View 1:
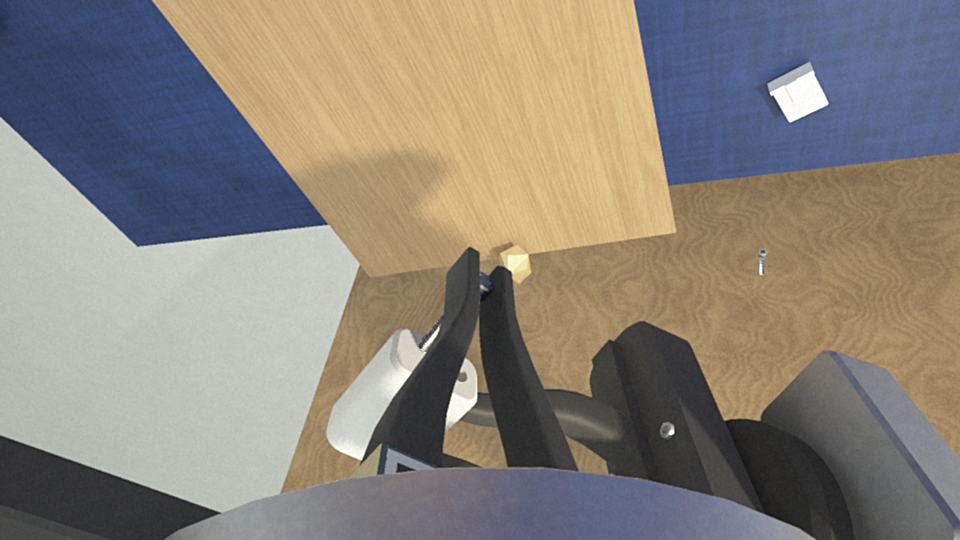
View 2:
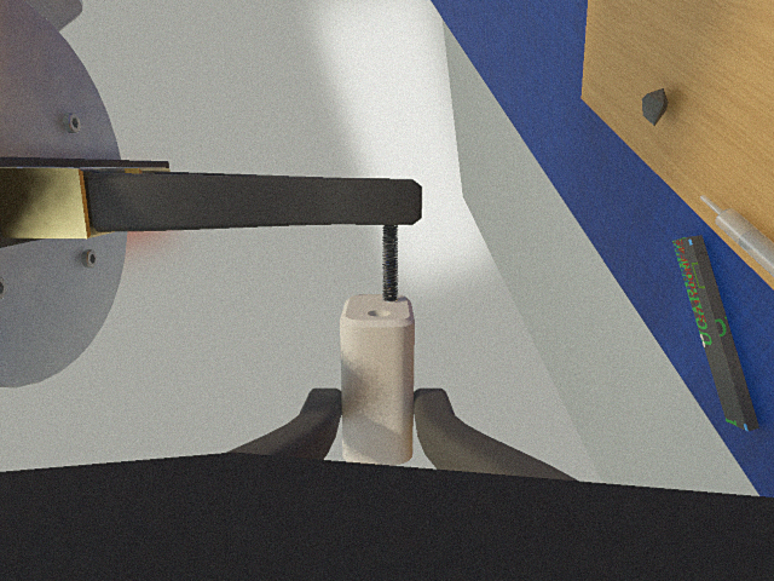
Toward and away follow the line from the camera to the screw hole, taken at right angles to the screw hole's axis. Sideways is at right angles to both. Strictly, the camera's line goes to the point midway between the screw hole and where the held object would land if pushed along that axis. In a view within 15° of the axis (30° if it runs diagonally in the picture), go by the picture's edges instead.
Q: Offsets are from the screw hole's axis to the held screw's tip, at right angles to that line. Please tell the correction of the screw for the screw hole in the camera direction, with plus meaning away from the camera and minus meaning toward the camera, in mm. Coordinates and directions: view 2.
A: -10 mm
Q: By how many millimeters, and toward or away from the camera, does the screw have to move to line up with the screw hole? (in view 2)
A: 10 mm toward the camera.
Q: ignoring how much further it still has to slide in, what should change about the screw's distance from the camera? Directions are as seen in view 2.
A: make it closer
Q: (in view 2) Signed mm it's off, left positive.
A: -3 mm
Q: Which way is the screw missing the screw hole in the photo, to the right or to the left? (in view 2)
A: It's missing it to the right.
